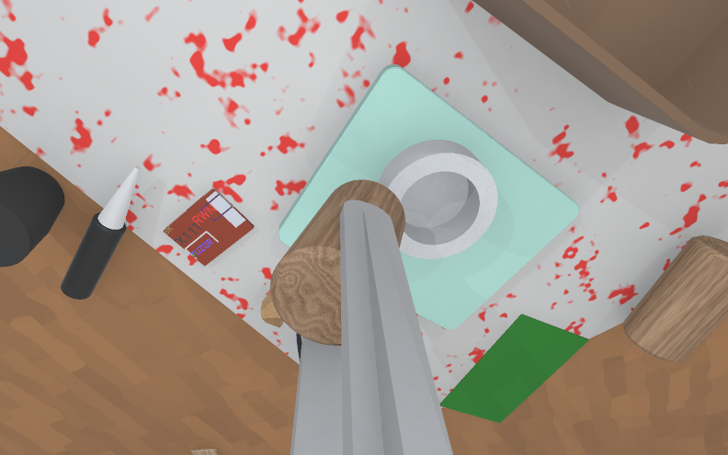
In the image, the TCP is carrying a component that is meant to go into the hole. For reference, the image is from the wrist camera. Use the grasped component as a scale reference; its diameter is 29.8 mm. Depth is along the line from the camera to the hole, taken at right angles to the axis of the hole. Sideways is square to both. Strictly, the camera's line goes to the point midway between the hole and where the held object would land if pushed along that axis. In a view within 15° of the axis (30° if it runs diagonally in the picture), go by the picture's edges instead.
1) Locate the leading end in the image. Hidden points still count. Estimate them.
(364, 217)

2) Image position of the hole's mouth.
(438, 210)

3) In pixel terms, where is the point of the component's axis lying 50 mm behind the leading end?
(329, 289)

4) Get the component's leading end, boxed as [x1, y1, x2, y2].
[330, 183, 400, 249]

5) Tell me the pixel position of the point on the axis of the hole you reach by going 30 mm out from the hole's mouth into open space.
(460, 252)

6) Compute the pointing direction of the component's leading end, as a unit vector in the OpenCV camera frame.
[0.24, -0.48, 0.84]

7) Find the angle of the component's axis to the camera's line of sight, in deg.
25 deg

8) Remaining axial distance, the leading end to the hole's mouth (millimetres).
6.4 mm

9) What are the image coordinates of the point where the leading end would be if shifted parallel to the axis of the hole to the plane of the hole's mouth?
(363, 209)

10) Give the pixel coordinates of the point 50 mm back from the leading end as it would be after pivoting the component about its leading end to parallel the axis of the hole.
(381, 305)

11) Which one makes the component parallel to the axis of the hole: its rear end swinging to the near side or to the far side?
far side

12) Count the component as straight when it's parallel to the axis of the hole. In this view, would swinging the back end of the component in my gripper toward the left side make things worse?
Yes

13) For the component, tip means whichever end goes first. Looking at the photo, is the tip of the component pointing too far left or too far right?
It's pointing too far right.

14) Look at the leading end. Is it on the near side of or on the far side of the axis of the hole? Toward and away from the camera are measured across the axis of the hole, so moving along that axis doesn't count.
near side

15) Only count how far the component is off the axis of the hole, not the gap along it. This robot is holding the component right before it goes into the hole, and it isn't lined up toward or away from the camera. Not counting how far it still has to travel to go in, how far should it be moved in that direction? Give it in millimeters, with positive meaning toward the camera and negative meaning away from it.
-11.5 mm
